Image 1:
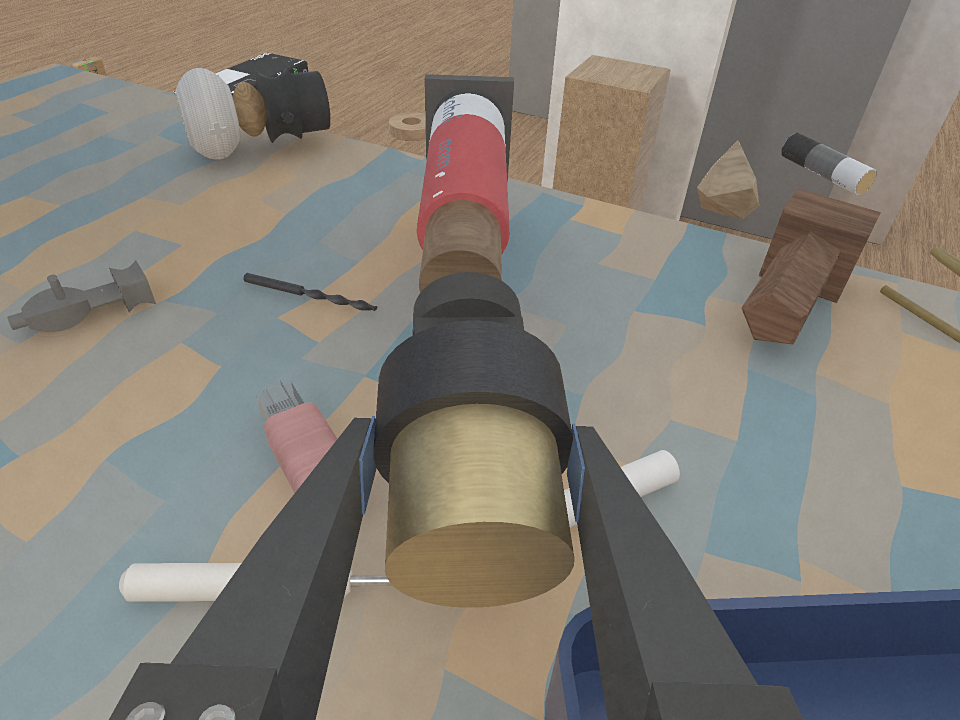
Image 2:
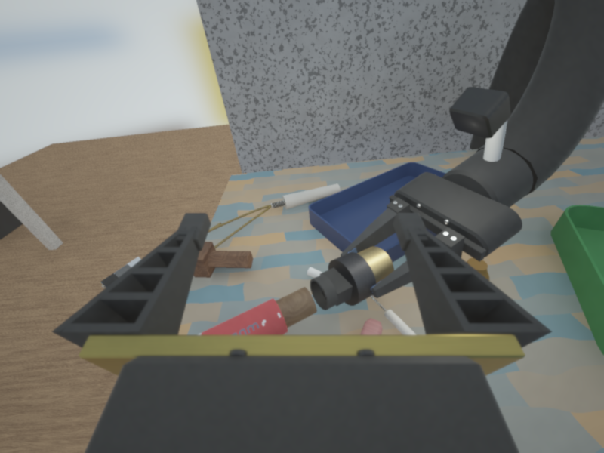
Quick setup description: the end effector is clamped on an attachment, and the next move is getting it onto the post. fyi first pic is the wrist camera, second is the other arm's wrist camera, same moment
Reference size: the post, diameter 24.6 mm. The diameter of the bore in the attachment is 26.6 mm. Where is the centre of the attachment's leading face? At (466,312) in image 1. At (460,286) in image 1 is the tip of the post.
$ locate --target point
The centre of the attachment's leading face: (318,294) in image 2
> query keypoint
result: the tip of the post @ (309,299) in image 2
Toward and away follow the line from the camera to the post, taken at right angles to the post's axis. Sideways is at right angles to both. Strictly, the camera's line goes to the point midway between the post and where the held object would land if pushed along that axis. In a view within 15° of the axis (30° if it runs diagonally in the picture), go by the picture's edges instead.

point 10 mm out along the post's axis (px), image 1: (459,306)
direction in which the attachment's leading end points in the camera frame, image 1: [-0.04, -0.73, 0.68]
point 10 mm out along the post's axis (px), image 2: (319,294)
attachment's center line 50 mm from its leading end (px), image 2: (359,273)
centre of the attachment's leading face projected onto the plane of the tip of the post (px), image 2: (309,299)
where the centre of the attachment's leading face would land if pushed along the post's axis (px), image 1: (467,292)

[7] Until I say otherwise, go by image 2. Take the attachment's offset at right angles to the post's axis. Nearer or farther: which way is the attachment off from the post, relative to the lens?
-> Farther

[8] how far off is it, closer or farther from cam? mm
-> farther, 2.9 mm

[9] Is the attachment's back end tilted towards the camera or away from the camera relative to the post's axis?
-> away

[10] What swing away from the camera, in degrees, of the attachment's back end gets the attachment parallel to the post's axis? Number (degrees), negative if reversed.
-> -6.5

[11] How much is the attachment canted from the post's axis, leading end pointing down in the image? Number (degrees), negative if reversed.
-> -0.3
